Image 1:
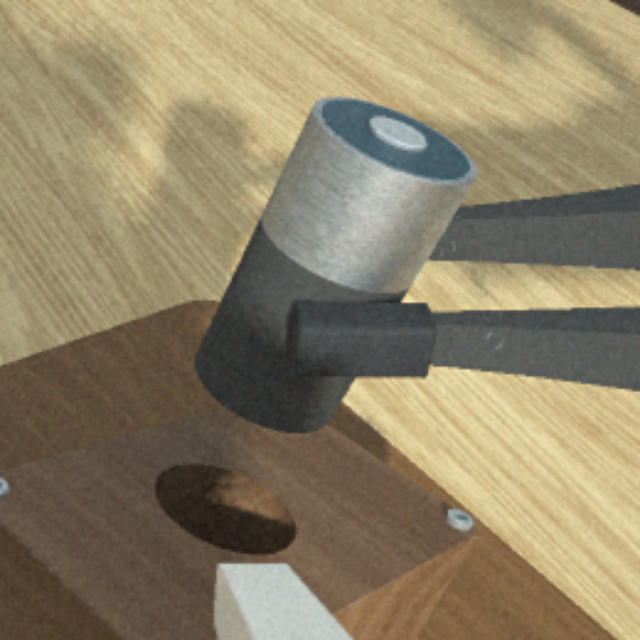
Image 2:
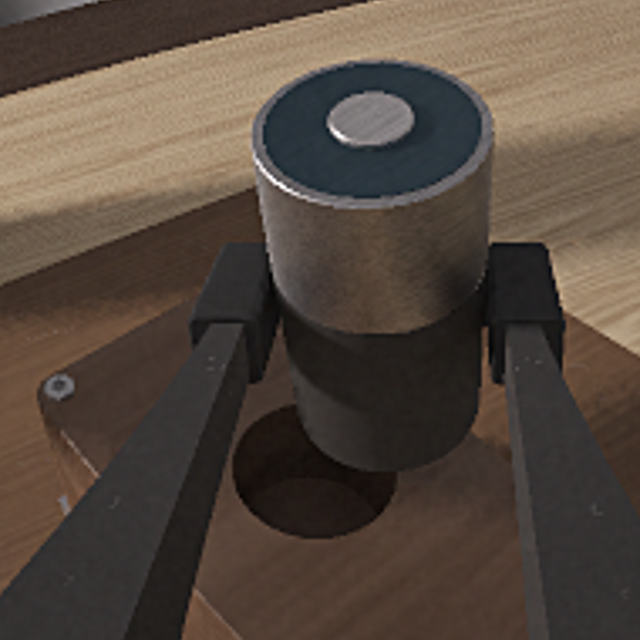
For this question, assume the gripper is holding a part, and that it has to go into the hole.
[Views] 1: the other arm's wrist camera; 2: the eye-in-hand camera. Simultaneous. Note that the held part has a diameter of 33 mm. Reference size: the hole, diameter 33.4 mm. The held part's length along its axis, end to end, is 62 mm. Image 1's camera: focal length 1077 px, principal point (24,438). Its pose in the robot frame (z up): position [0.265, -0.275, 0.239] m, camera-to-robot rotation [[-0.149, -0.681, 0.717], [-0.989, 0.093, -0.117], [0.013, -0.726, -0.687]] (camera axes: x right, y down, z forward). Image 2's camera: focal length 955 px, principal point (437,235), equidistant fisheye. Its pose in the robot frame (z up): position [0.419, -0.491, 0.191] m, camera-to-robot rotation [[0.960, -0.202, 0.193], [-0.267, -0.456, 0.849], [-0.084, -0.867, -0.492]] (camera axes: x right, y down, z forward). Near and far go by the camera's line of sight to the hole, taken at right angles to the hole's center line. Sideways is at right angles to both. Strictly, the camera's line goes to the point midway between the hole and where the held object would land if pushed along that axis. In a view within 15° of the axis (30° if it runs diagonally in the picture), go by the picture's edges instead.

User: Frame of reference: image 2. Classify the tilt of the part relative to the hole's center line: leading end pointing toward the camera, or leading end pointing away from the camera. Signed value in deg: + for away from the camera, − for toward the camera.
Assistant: 3
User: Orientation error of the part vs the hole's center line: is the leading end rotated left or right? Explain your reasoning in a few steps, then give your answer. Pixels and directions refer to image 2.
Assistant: Leading end at (388,396)
50 mm back along its center line: (375,185)
If it were straight, that would be at (423,178)
The difference has a component of 46.9 px left
At about 6.99 px/mm, that's 46.9 / 6.99 = 6.7 mm
Its tail end leans asin(6.7 / 50) = 8° that way, so its leading end points right
Answer: Right
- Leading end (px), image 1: (263,384)
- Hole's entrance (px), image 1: (225,506)
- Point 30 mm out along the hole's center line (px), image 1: (273,395)
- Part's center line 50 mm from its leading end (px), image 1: (368,188)
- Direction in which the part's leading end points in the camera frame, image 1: [-0.27, 0.73, 0.62]
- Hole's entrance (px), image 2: (314,467)
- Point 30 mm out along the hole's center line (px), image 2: (321,372)
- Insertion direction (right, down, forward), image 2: [-0.14, 0.74, 0.66]
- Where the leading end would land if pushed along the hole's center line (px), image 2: (375,475)
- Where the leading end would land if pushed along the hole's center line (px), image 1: (224,478)
